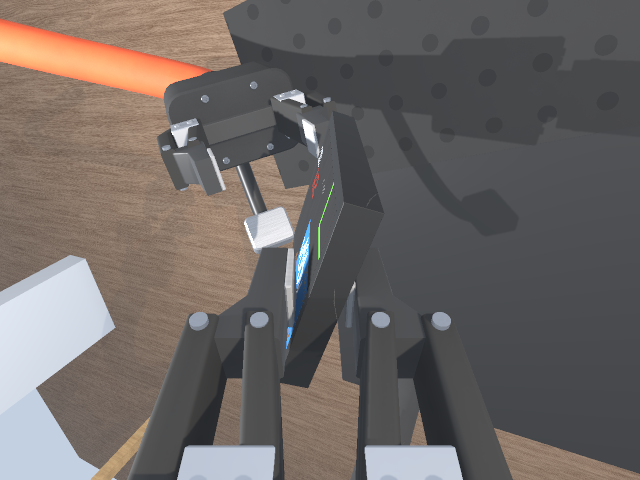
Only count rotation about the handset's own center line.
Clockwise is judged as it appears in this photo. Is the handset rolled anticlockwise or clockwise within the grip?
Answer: Clockwise
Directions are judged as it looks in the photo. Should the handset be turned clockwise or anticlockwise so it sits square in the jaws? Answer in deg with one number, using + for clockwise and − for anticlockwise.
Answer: -17
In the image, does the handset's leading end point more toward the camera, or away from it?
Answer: Away
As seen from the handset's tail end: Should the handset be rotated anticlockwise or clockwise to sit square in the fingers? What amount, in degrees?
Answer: 17° anticlockwise
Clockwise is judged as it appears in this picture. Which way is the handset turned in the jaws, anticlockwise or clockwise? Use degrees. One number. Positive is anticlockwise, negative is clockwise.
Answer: -17
